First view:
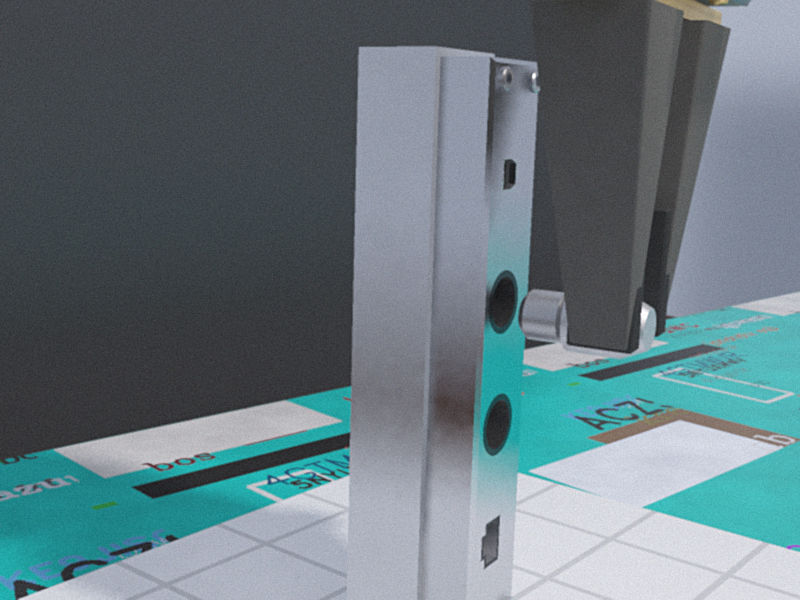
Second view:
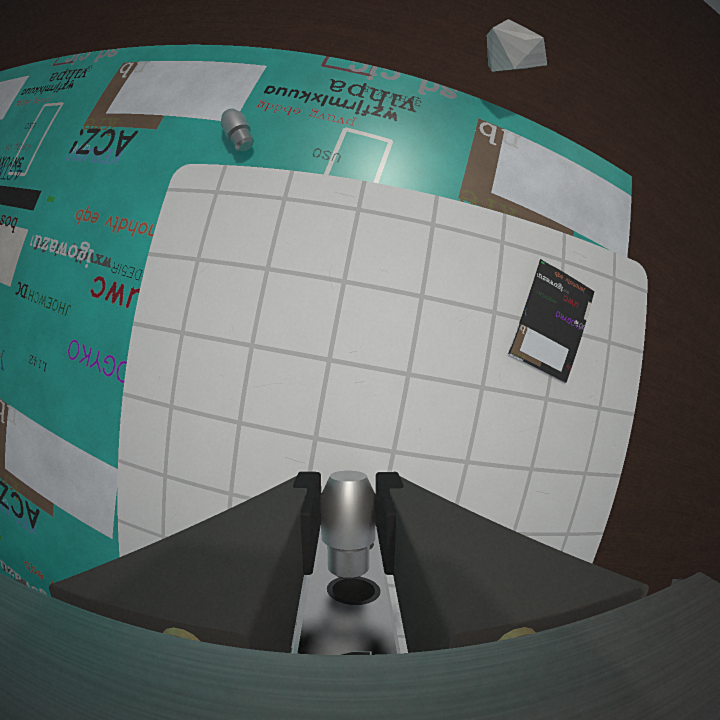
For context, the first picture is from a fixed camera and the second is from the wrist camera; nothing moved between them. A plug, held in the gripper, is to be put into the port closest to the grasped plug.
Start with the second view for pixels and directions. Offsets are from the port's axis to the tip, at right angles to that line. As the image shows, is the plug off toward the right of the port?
No
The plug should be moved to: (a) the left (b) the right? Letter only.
b
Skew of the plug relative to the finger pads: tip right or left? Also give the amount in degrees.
0.0°
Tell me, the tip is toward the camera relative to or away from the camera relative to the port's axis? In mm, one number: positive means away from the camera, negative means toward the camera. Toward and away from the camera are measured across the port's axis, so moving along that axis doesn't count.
3
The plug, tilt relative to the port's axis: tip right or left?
right
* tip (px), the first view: (524, 313)
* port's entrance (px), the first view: (503, 302)
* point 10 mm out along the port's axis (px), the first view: (535, 306)
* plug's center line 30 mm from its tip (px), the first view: (627, 326)
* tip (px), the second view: (348, 571)
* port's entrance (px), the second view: (353, 589)
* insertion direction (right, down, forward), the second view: [-0.06, 1.00, 0.00]
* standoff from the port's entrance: 6 mm
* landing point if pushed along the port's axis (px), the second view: (347, 585)
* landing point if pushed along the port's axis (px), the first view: (506, 310)
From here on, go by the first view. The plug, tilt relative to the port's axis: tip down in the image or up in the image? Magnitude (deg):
down, 0.4°
